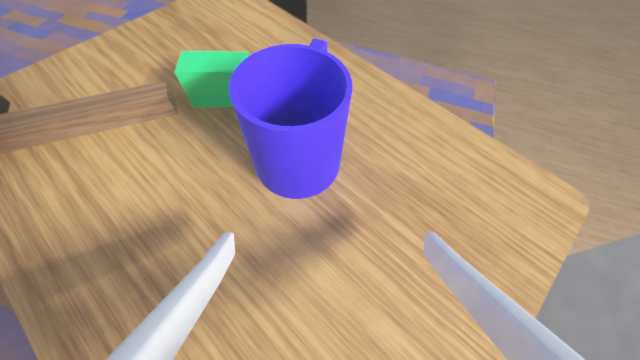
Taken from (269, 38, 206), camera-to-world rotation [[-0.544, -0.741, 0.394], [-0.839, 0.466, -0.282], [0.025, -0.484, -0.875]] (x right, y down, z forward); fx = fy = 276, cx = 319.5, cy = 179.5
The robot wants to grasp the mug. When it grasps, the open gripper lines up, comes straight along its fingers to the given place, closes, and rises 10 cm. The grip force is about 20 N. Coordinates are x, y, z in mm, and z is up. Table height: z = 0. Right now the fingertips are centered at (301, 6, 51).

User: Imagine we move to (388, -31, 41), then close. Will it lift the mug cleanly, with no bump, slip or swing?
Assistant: Yes.
